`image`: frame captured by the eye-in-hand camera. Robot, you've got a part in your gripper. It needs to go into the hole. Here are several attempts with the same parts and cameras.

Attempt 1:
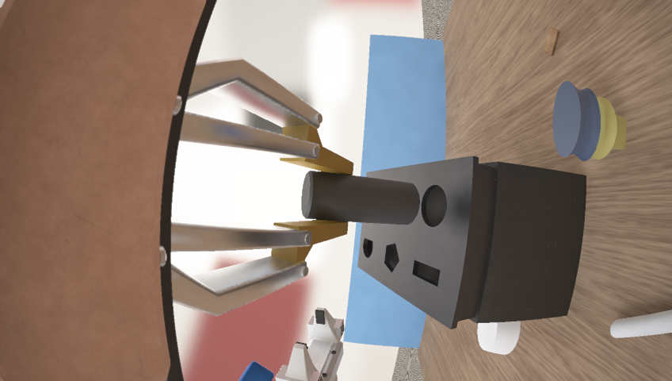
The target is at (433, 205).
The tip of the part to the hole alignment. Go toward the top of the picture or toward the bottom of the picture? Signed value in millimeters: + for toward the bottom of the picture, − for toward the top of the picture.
0.0

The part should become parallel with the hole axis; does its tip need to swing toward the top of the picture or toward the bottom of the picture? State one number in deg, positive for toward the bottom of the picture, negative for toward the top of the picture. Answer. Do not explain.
0

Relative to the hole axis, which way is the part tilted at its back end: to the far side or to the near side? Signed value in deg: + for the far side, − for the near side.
0
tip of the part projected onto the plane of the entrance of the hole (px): (433, 205)
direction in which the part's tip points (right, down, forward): [0.95, 0.10, 0.29]

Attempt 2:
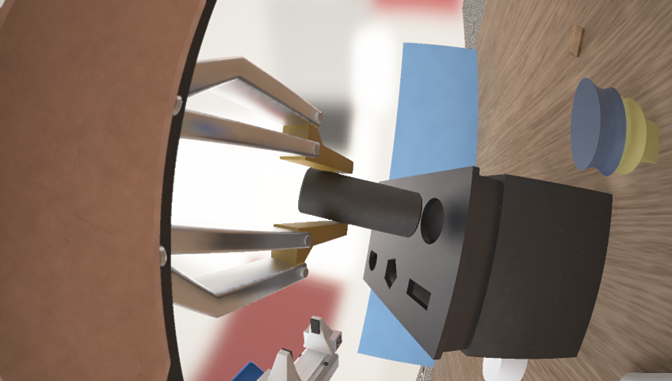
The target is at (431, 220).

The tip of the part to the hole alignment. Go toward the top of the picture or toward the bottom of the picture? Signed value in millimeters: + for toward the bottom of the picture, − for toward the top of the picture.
1.9

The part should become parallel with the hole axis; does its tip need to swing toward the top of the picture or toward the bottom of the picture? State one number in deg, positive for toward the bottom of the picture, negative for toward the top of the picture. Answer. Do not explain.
-4

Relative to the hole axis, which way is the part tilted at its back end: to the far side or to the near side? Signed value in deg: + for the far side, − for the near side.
10
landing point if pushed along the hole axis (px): (433, 218)
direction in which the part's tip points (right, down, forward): [0.97, 0.23, -0.02]

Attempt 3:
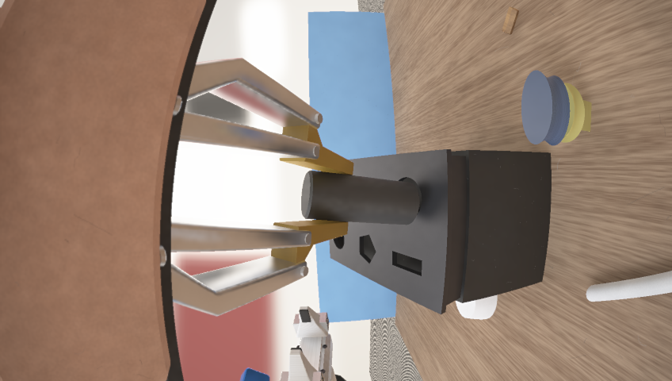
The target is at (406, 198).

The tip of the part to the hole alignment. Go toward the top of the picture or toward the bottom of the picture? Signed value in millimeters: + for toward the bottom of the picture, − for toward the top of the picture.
-4.0

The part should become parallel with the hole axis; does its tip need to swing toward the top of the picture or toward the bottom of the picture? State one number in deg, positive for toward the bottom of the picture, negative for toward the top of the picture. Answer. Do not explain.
-10

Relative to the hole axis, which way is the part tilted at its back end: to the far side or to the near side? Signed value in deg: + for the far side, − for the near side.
10
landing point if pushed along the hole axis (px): (415, 202)
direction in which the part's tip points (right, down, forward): [0.95, 0.10, 0.29]

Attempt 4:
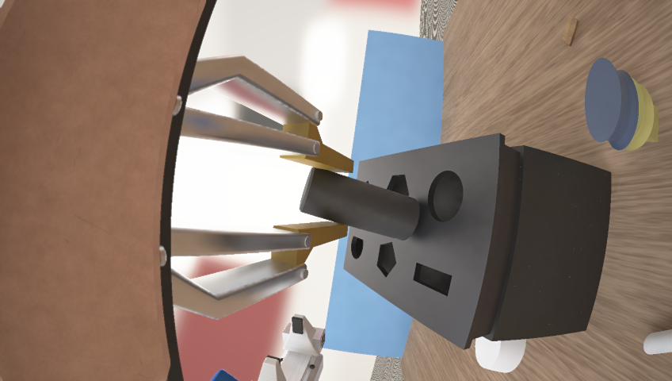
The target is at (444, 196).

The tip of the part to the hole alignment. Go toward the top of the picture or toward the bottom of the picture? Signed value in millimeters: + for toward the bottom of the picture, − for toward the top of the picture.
-17.6

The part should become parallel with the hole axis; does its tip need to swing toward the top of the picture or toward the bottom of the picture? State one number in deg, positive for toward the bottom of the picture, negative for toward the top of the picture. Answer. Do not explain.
-8

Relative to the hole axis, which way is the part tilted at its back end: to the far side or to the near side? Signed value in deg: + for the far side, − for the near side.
10
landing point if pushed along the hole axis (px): (413, 220)
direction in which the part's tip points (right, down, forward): [0.94, 0.29, 0.18]

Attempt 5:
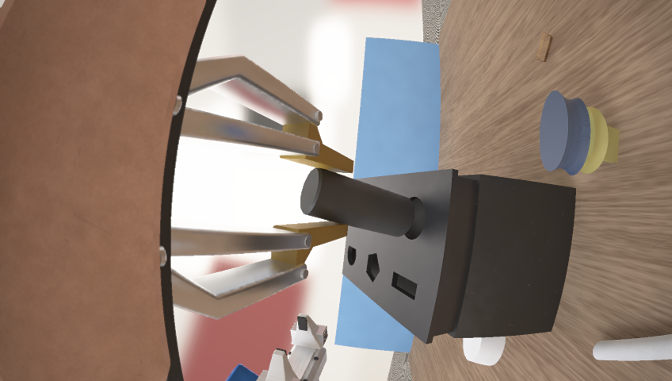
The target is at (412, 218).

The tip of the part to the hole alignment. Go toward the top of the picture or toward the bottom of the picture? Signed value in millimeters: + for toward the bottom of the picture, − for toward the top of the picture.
0.2

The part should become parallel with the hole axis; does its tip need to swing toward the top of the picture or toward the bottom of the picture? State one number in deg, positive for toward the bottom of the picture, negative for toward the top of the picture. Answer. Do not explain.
-9

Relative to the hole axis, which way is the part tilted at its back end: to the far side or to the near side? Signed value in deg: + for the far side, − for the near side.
-8
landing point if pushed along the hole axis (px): (409, 217)
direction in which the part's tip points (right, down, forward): [0.87, 0.27, 0.42]

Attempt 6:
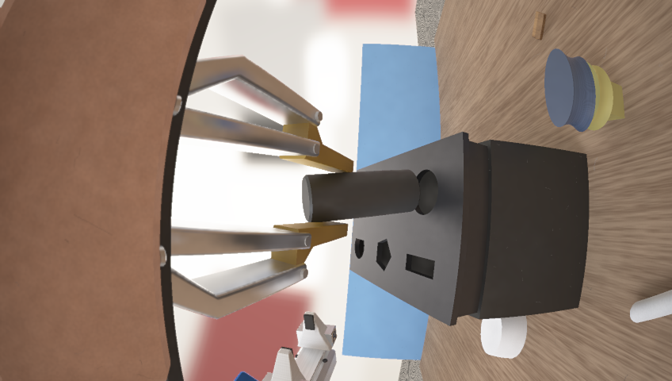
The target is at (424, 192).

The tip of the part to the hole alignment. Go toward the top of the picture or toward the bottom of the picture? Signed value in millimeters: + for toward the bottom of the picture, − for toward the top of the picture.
0.0

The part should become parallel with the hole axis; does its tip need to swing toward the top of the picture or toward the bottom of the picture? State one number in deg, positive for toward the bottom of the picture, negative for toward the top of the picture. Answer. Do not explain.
10
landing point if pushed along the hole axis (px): (417, 191)
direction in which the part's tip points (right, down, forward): [0.96, -0.07, 0.28]

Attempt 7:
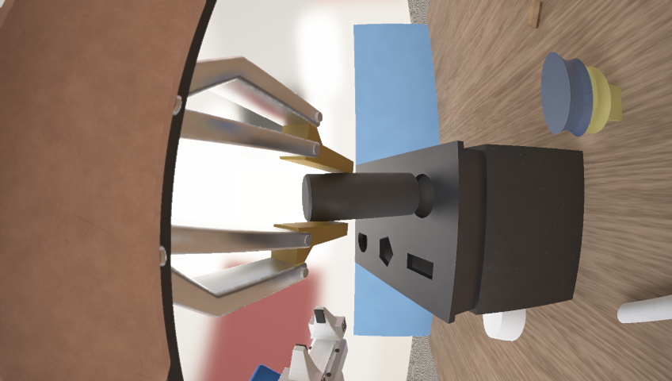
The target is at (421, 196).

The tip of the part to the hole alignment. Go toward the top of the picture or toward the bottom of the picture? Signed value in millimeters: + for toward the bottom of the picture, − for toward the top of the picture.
1.6

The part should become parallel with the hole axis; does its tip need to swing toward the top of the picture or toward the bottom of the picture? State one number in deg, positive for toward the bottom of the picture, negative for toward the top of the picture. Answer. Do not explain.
2

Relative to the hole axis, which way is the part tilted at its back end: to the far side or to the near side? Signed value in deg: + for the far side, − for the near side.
1
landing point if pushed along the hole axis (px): (420, 193)
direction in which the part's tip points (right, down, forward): [0.96, -0.03, 0.28]

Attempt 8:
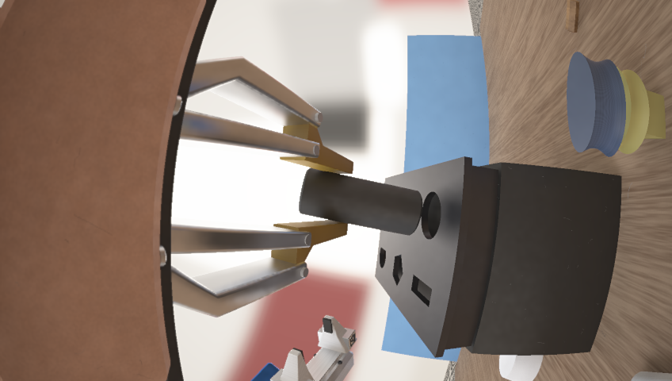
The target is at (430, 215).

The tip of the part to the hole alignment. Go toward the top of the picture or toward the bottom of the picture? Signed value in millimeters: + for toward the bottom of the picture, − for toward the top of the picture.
0.5

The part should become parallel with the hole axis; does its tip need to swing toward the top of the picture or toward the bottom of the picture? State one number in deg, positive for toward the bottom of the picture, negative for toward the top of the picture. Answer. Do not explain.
-7

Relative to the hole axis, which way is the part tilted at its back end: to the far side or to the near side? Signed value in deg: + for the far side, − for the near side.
3
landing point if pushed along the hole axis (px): (428, 214)
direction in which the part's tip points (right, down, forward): [0.98, 0.20, 0.01]
